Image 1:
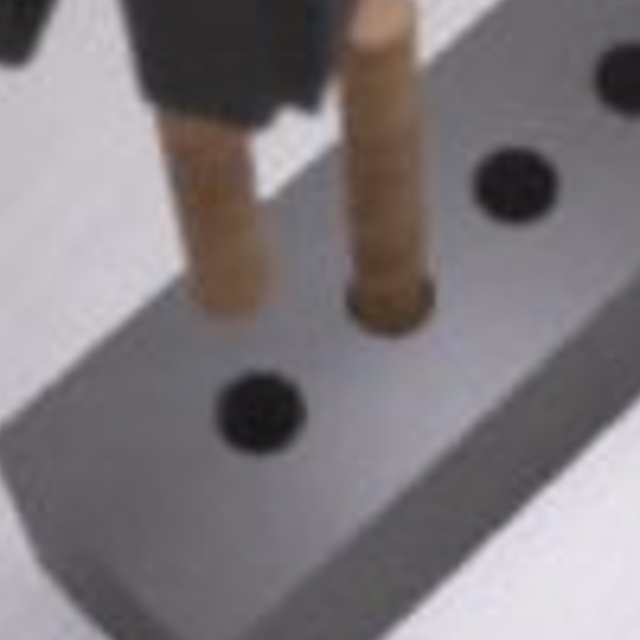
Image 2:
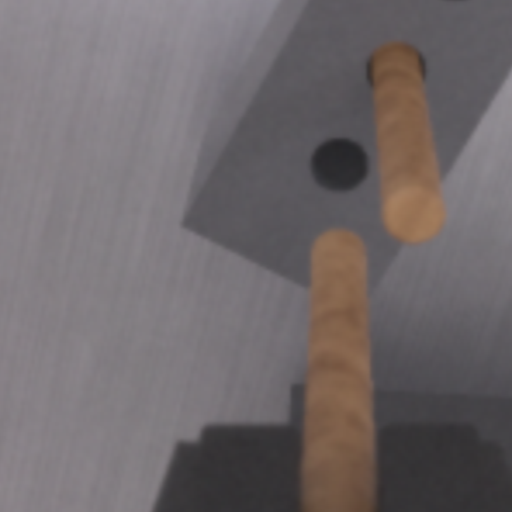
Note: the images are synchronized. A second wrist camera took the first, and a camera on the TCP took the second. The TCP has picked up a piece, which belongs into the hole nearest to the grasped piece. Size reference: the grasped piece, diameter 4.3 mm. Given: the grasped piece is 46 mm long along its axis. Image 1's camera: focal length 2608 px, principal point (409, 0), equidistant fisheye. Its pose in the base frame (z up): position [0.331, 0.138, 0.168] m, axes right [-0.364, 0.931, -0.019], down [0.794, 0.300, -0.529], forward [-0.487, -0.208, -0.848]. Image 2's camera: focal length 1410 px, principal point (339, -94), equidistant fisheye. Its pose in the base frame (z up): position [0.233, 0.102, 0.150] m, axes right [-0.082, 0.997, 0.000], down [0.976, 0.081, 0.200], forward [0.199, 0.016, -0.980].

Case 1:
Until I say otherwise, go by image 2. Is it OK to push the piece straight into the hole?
Yes. It's lined up and straight, so guide it straight in.
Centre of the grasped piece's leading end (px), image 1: (231, 287)
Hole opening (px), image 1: (259, 413)
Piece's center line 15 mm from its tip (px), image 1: (206, 146)
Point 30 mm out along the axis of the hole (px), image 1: (215, 164)
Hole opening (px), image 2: (339, 165)
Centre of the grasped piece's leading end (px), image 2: (338, 251)
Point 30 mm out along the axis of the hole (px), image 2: (339, 321)
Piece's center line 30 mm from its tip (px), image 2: (338, 462)
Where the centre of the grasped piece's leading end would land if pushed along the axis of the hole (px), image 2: (338, 169)
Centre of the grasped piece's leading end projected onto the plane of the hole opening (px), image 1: (256, 419)
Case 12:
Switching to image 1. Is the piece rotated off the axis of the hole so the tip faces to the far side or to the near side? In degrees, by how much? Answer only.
0°
